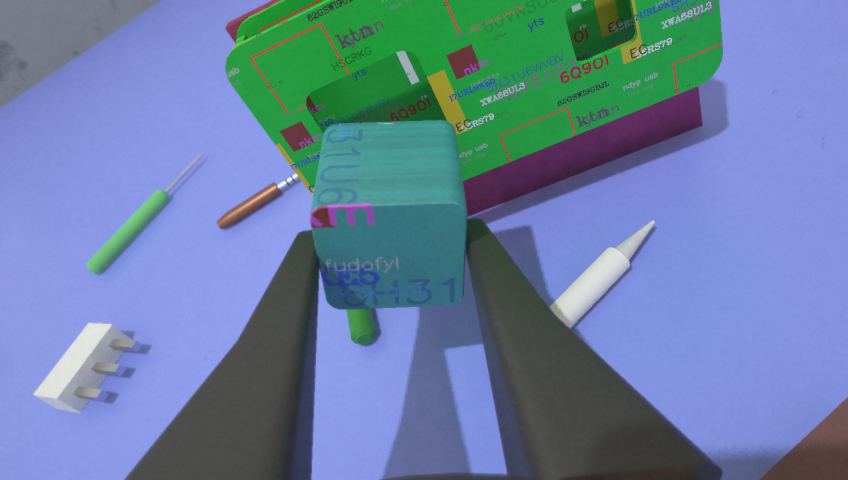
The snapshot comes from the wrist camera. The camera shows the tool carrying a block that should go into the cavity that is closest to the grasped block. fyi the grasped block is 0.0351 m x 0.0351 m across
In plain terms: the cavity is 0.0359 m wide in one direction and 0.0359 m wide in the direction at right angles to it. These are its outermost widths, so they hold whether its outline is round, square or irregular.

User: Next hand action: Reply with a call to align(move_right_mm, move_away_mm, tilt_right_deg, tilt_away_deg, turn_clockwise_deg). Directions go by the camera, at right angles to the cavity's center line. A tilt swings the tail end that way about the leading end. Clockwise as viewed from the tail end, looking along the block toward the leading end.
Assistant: align(-1.7, -4.7, 3, -1, -22)
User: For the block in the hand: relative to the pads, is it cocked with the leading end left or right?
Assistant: Right
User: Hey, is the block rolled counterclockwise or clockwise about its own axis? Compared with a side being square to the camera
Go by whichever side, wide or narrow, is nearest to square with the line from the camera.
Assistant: Counterclockwise
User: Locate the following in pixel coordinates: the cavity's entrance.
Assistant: (382, 122)
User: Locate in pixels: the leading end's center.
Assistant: (392, 175)
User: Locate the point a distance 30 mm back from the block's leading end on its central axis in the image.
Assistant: (392, 249)
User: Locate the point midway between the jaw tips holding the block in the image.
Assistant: (391, 229)
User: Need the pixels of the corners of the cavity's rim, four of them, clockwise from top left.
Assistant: (299, 97), (412, 45), (458, 144), (357, 186)
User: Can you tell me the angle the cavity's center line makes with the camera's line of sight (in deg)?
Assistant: 30°
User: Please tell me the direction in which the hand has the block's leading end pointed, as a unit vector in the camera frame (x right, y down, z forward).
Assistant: [-0.04, -0.68, 0.73]
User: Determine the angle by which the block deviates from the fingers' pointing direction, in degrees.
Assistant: 4°
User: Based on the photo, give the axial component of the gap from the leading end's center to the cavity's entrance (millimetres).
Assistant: 21.7 mm
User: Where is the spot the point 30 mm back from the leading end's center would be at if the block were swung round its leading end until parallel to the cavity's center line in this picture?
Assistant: (398, 246)
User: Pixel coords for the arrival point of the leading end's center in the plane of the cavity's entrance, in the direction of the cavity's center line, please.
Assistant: (389, 134)
